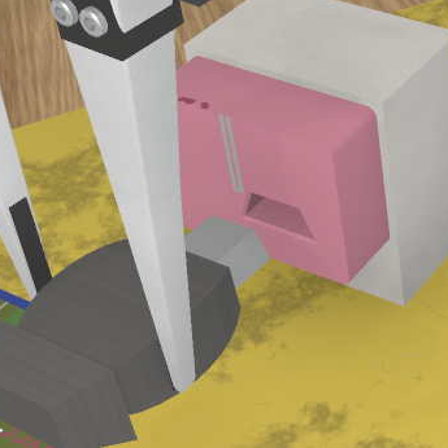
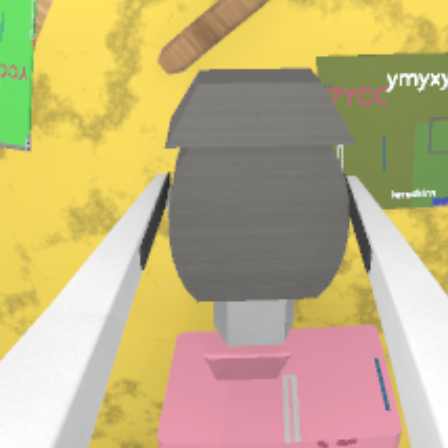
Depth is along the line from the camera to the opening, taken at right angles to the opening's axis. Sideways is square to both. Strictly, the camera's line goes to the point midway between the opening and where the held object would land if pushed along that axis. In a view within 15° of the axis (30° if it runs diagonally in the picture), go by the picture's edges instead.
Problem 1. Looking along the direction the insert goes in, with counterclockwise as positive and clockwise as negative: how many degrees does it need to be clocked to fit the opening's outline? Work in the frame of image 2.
-5°

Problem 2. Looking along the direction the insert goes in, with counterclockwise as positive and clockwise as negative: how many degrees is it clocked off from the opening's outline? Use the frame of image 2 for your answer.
5°

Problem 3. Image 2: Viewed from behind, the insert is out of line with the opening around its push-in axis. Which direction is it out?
Counterclockwise

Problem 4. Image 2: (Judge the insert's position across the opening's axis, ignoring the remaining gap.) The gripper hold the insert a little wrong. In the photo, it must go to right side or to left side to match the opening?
Left side

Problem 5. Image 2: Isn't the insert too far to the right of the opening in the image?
Yes

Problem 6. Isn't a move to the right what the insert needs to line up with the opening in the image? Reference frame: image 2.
No

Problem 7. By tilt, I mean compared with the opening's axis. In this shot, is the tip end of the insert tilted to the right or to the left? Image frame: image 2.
It's tilted to the left.

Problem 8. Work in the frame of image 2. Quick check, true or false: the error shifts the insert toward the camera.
True

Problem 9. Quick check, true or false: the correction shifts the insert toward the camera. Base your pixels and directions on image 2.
False

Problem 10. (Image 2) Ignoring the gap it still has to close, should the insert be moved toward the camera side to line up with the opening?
No
